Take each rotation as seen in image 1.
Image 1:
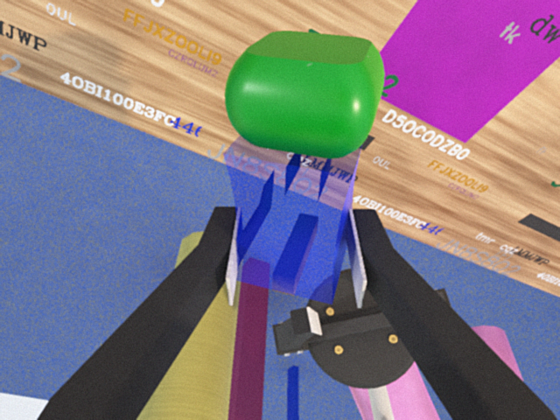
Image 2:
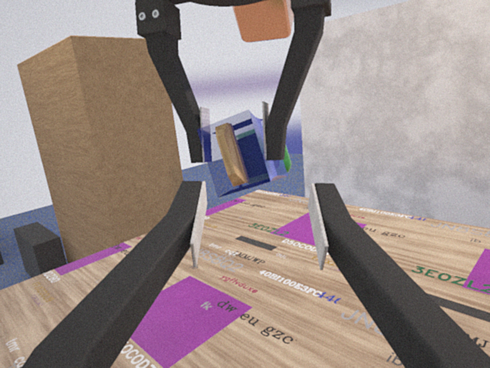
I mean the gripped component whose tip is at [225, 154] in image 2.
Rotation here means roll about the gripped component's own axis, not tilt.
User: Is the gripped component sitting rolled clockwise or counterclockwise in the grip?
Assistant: clockwise

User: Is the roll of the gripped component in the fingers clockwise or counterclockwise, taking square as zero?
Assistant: clockwise
